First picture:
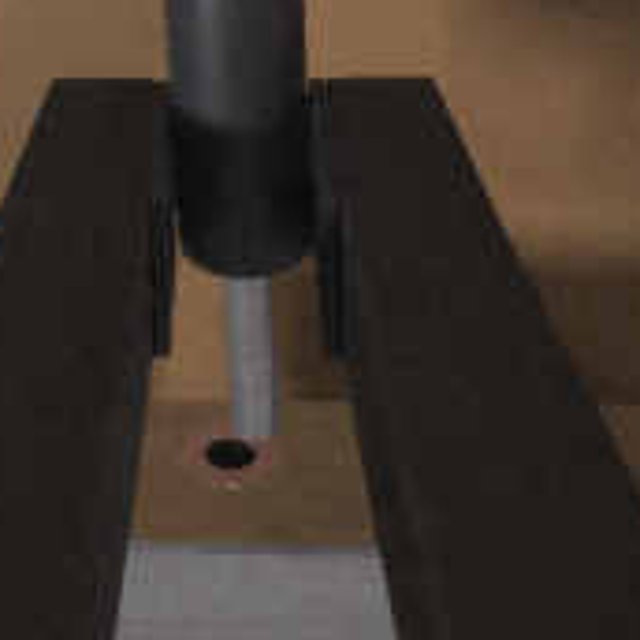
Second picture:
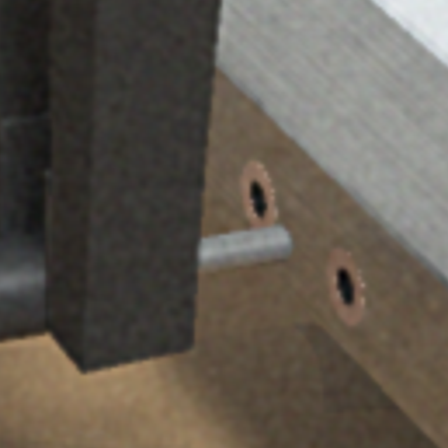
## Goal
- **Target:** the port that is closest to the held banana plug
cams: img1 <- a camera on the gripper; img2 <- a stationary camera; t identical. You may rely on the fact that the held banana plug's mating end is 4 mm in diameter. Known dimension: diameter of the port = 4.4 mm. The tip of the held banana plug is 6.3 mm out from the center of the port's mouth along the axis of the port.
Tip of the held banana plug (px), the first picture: (256, 430)
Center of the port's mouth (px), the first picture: (230, 454)
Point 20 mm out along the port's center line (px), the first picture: (223, 244)
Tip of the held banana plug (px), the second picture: (286, 242)
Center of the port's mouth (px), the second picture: (345, 286)
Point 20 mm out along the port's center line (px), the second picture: (180, 322)
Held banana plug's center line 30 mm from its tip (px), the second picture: (35, 285)
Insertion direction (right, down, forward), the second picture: [0.88, -0.21, 0.42]
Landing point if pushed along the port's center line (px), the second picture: (338, 232)
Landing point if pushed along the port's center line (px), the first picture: (258, 497)

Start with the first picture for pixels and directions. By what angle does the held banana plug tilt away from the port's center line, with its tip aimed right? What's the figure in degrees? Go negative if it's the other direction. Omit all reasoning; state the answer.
+1

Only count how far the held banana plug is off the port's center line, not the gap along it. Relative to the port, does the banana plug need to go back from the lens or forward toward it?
Back from the lens, 5.7 mm.

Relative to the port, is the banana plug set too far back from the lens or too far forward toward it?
Too far forward toward the lens, 5.7 mm.

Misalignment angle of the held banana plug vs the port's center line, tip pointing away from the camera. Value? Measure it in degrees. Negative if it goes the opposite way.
+3

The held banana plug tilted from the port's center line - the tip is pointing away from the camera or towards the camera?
Away

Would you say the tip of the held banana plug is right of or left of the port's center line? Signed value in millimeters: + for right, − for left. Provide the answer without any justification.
+2.3

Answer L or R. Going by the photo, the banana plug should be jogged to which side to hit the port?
L
